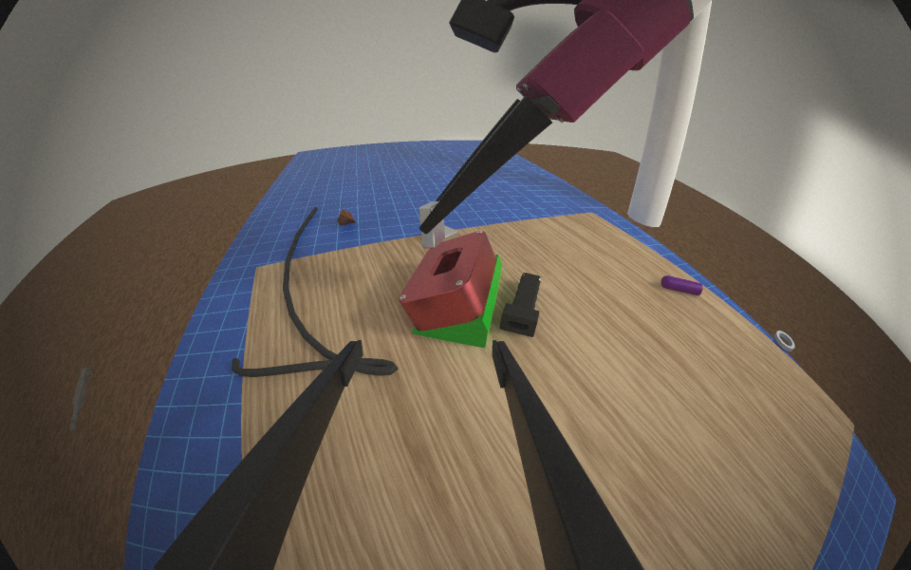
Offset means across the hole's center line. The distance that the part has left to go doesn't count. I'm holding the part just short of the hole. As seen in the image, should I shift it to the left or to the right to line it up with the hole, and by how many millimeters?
To the right, 2 mm
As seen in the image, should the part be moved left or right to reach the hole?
Right
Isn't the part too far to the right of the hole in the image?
No
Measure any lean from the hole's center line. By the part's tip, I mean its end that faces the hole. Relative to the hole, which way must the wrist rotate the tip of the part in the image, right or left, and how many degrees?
Right, 21 degrees
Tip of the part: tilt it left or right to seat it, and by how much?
Right by 21°
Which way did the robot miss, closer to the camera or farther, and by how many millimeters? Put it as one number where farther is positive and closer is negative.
+3 mm
